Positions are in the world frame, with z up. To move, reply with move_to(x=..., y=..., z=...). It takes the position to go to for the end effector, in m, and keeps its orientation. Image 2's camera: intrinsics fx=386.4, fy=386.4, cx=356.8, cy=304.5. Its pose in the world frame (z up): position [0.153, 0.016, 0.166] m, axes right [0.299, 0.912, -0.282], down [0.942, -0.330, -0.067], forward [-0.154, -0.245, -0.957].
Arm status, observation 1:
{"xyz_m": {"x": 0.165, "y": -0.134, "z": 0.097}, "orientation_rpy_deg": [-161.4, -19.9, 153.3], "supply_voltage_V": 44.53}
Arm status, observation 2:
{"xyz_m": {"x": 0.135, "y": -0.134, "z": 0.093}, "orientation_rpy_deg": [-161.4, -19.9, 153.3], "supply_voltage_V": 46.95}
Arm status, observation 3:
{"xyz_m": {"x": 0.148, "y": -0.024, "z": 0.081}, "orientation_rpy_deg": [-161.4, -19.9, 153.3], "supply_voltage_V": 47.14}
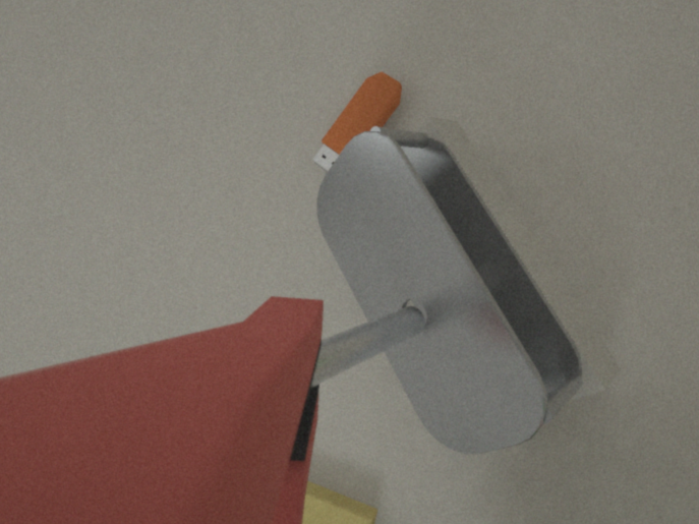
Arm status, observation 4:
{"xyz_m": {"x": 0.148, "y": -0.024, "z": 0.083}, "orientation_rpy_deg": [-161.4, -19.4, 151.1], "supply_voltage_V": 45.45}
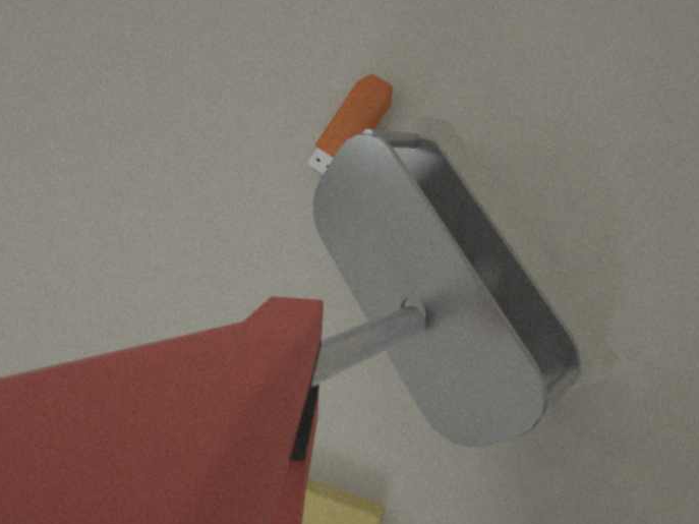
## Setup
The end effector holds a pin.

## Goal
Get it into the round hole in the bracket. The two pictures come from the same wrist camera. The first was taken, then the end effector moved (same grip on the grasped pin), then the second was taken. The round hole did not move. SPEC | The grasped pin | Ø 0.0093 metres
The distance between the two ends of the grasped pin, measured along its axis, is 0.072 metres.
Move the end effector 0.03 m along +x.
move_to(x=0.178, y=-0.024, z=0.083)

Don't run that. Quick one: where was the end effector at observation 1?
{"x": 0.165, "y": -0.134, "z": 0.097}
